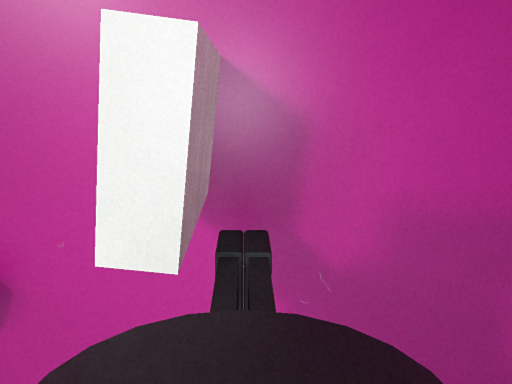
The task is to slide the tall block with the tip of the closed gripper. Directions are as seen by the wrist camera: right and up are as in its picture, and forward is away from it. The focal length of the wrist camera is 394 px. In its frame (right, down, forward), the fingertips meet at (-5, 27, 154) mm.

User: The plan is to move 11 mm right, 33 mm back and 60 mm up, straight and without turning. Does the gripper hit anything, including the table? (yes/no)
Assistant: no
